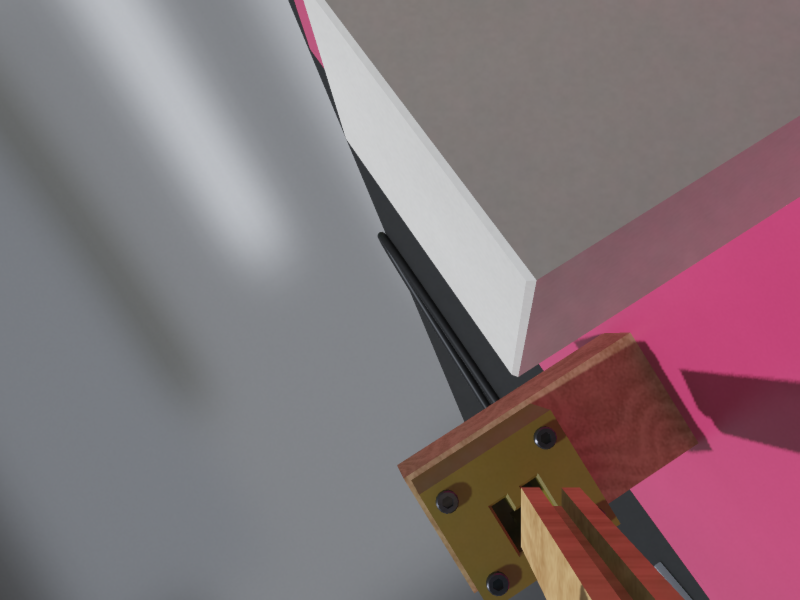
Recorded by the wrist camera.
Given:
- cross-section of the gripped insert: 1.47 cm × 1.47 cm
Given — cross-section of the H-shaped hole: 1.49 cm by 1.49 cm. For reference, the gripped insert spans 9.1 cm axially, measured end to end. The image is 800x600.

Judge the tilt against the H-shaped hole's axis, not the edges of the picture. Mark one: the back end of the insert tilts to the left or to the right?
left

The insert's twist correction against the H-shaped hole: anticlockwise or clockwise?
The twist correction is anticlockwise.

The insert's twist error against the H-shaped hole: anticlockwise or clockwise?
The twist error is clockwise.

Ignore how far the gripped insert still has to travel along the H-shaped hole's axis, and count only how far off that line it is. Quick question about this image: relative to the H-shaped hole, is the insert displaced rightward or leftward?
It's displaced rightward.

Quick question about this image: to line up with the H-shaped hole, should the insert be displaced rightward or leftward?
It should be displaced leftward.

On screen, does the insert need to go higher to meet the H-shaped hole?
No

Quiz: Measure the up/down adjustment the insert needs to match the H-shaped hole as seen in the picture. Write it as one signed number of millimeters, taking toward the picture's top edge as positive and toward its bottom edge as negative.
-3.7 mm

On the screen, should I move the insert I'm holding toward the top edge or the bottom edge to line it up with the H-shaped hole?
bottom

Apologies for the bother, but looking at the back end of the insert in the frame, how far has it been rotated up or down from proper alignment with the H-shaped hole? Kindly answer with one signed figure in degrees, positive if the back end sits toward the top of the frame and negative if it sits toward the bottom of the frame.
-4°
